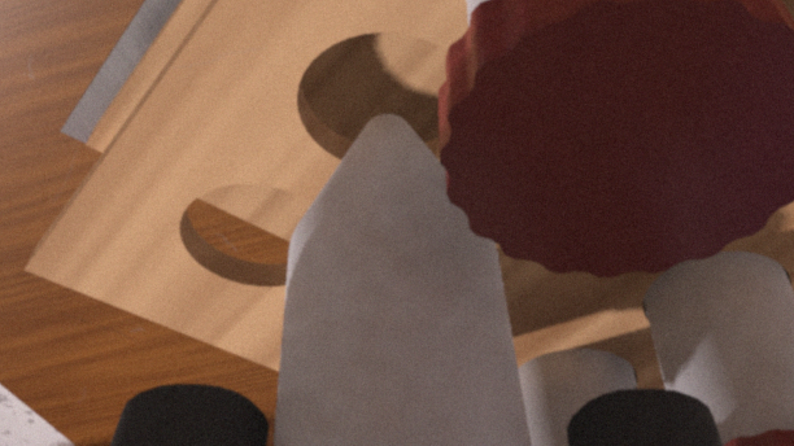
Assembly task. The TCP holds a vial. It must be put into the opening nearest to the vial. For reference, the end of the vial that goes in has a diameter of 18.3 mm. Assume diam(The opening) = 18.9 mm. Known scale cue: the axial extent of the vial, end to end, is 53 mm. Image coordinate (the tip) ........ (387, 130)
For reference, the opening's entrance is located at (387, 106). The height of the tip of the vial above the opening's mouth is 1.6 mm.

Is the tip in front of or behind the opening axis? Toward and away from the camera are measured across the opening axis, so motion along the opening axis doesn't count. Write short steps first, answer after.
Tip at (387, 130), opening at (387, 106)
Gap along the axis ≈ 1.6 mm
Pushed straight in, it lands at (387, 120)
Its miss has a component of 13.3 px away from the viewer
Scale that way ≈ 7.19 px/mm
Offset = 13.3 / 7.19 = 1.8 mm
=> Behind

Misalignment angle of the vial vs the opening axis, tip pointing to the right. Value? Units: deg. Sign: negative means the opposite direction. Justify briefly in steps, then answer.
Tip at (387, 130)
30 mm back along its center line: (399, 393)
If it were straight, that would be at (371, 394)
The difference has a component of 28.1 px to the right
At about 13.22 px/mm, that's 28.1 / 13.22 = 2.1 mm
Its rear end leans asin(2.1 / 30) = 4° that way, so its tip points to the left
=> -4

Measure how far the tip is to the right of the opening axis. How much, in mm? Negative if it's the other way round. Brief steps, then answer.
Tip at (387, 130), opening at (387, 106)
Gap along the axis ≈ 1.6 mm
Pushed straight in, it lands at (387, 120)
Its miss has a component of 1.2 px to the right
Scale that way ≈ 9.47 px/mm
Offset = 1.2 / 9.47 = 0.1 mm
=> 0.1
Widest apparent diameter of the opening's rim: 180 px
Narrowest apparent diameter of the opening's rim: 138 px
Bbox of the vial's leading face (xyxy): [365, 113, 408, 146]
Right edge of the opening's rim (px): (476, 111)
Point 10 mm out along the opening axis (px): (383, 174)
